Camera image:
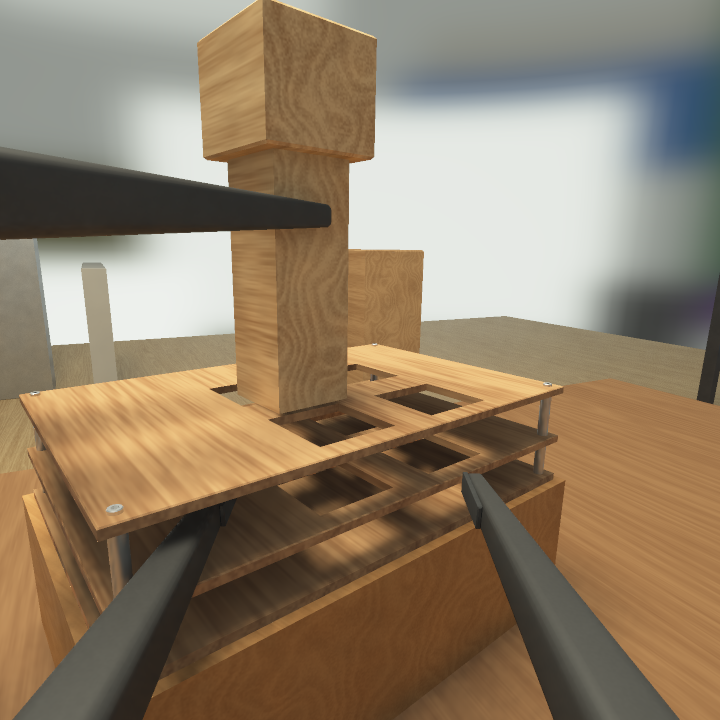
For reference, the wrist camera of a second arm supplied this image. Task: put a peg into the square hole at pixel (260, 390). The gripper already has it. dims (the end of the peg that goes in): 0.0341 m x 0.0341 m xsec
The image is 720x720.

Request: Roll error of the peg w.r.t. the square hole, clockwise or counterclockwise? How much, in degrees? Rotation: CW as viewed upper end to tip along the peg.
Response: 1 degree counterclockwise

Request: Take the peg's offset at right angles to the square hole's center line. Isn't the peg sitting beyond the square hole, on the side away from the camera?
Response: No

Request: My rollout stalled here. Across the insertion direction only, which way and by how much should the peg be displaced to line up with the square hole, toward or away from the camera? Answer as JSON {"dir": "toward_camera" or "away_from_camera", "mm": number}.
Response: {"dir": "away_from_camera", "mm": 13.9}

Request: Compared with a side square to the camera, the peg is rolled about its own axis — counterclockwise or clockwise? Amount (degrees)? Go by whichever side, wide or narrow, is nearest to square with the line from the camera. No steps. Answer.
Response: 33 degrees counterclockwise

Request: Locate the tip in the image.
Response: (291, 396)

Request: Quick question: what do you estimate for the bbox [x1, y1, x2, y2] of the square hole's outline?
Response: [208, 377, 312, 407]

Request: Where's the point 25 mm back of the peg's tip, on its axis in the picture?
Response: (290, 339)

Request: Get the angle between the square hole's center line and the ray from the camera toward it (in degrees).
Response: 74

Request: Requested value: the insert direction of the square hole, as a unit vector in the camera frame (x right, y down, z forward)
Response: [-0.01, 0.97, 0.24]

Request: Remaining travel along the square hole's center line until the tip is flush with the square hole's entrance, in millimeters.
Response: 1.0 mm

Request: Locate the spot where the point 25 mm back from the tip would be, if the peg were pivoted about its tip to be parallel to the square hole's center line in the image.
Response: (290, 339)

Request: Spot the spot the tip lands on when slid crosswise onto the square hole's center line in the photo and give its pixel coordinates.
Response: (260, 388)

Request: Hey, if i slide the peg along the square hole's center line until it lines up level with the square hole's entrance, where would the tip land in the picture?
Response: (291, 398)
